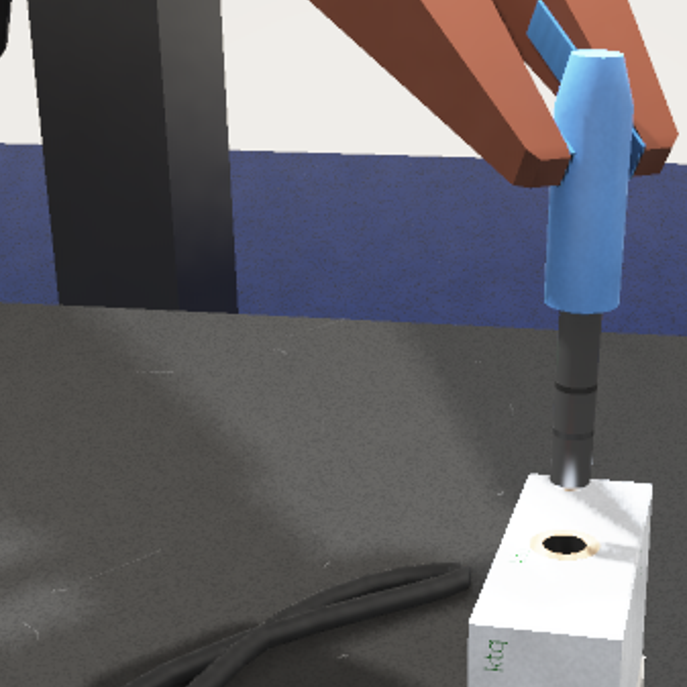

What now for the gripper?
It's lined up and straight, so slide it straight in.
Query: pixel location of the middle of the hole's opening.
[564, 544]
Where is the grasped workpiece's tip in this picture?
[569, 485]
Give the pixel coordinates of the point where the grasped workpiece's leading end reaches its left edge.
[555, 484]
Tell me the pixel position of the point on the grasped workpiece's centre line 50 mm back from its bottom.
[590, 166]
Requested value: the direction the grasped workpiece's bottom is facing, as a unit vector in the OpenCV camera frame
[-0.02, 0.92, 0.40]
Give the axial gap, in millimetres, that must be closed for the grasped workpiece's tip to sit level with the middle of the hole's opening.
10.4 mm
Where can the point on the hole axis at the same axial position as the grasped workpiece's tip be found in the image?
[566, 484]
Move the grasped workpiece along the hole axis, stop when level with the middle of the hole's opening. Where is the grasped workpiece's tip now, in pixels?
[567, 545]
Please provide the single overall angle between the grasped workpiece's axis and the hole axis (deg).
2°
